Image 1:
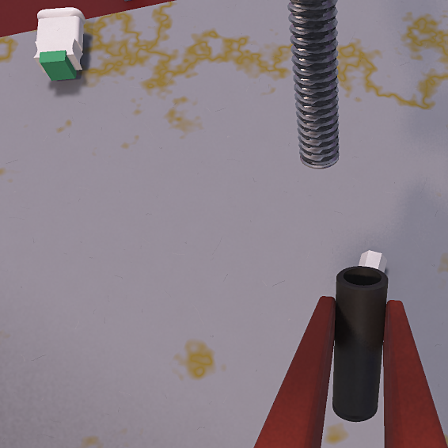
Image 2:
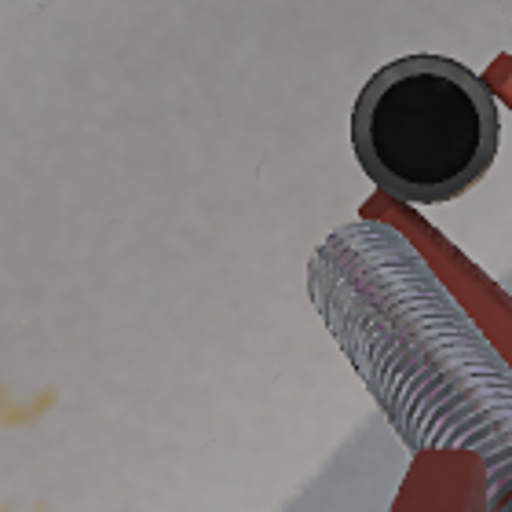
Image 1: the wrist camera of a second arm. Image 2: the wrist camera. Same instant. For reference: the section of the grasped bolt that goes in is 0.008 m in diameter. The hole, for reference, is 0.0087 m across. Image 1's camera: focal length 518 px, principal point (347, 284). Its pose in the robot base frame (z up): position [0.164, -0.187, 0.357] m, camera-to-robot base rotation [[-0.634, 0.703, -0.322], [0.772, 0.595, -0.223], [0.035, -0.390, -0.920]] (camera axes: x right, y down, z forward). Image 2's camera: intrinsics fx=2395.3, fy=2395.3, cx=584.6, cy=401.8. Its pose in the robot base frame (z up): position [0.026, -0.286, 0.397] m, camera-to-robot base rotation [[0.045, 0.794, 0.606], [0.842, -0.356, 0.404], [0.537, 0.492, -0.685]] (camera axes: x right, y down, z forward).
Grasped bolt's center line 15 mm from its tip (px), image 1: (316, 86)
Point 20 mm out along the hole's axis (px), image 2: (424, 133)
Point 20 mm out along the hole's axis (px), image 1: (367, 191)
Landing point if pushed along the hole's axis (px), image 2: (371, 247)
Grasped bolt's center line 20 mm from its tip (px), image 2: (435, 378)

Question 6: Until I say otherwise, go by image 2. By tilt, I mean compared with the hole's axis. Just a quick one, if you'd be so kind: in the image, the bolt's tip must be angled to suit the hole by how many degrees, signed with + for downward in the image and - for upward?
+14.7°
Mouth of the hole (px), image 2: (425, 129)
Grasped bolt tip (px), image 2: (360, 272)

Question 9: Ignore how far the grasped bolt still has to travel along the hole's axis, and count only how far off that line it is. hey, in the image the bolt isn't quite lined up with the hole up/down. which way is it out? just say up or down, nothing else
down

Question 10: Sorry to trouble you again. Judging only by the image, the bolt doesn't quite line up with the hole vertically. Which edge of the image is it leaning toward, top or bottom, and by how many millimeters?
Bottom, 9.3 mm
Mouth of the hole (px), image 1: (362, 276)
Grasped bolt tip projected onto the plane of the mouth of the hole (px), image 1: (318, 280)
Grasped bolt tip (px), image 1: (319, 158)
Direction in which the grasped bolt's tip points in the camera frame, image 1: [0.00, 0.66, 0.75]
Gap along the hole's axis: 27.2 mm

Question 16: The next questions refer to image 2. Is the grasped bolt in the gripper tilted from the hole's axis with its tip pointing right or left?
Left

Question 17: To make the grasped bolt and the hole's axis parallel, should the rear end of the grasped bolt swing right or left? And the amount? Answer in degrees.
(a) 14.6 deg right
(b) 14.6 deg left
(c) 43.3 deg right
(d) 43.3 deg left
b
